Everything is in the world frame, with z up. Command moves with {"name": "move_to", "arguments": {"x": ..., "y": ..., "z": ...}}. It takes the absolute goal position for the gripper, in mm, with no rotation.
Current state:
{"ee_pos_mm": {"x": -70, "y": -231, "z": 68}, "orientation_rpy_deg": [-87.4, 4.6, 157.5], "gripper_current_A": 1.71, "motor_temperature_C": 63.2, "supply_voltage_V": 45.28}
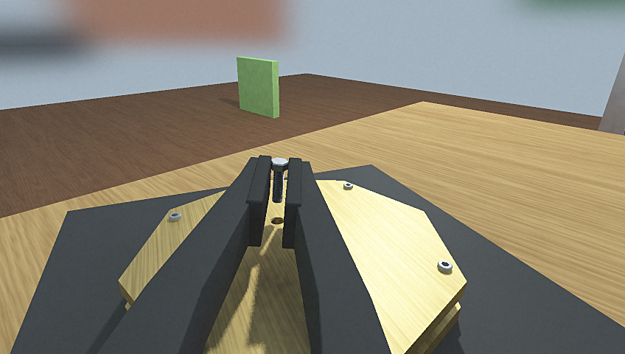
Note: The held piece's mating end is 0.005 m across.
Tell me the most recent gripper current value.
1.71 A
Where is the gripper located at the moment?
{"x": -70, "y": -231, "z": 68}
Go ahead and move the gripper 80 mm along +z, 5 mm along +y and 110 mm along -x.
{"name": "move_to", "arguments": {"x": -180, "y": -226, "z": 148}}
